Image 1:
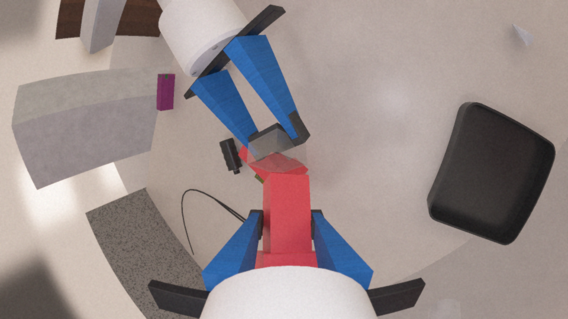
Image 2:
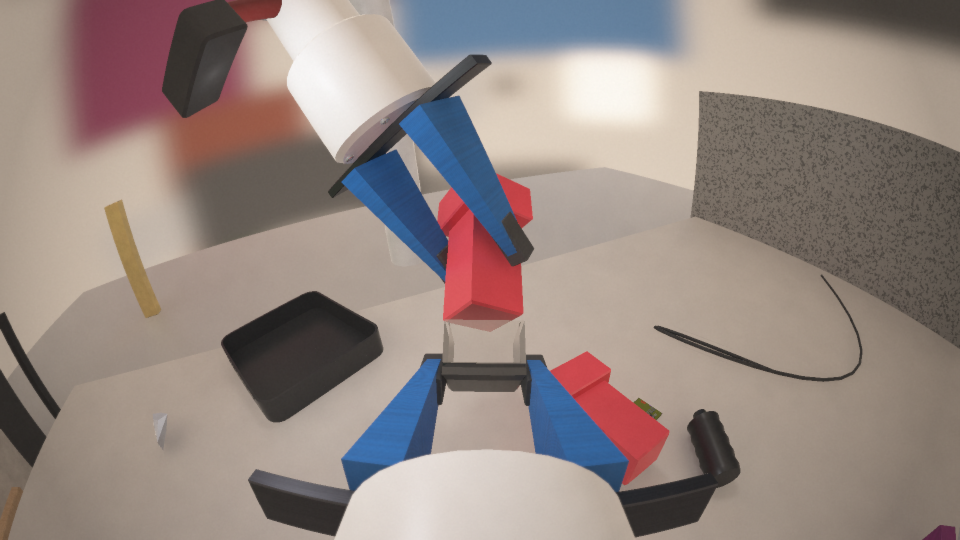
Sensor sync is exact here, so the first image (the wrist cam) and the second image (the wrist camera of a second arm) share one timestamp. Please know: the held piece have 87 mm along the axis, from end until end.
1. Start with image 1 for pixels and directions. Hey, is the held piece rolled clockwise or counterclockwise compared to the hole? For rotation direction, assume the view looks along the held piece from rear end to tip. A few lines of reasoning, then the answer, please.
Across its tip, its midline runs from [267, 177] to [300, 179]
Matched to the hole, that would run from [272, 174] to [295, 181]
So it's rolled about 31° counterclockwise
=> counterclockwise

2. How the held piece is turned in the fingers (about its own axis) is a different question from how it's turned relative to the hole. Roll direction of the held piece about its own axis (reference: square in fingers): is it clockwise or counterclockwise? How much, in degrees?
16 degrees clockwise

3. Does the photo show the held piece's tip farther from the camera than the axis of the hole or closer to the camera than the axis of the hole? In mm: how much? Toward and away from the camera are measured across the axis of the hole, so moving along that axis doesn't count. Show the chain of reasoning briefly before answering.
Image 1: tip at [284, 178], hole at [276, 164]
Image 2: tip at [482, 319], hole at [484, 332]
Let g be the gap along the axis, d the offset away from image 1's camera, and s the offset to the right in image 1
s ≈ 6.6 mm
In image 1 it looks 11.6 mm out along the axis: 0.93 g + 0.37 d - 0.01 s = 11.6
In image 2 it looks -1.1 mm across the axis (right is positive): 0.69 d - 0.73 s = -1.1
Solving: g = 10.4 mm, d = 5.4 mm
=> 5.4 mm farther

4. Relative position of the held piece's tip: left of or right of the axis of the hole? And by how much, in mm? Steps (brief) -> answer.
Tip at [284, 178], hole at [276, 164]
Gap along the axis ≈ 10.4 mm
Pushed straight in, it lands at [284, 166]
Its miss has a component of 7.9 px right
Scale that way ≈ 1.19 px/mm
Offset = 7.9 / 1.19 = 6.6 mm
=> 6.6 mm right

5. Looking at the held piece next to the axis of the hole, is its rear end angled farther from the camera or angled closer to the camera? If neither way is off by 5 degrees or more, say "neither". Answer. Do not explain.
neither

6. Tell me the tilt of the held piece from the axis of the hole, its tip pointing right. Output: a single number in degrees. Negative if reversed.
-1

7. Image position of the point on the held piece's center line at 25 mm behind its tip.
[285, 208]

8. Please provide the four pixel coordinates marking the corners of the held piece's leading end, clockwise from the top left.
[271, 171], [306, 174], [295, 183], [264, 181]

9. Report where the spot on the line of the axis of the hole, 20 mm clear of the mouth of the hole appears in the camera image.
[276, 187]

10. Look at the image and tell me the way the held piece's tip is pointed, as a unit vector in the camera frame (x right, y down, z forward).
[-0.01, -0.93, 0.38]

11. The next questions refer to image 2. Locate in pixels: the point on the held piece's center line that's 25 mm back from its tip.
[482, 277]

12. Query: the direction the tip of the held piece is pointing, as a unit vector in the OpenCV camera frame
[-0.01, 0.87, -0.50]

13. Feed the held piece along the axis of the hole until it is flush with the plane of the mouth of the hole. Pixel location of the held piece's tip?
[481, 338]
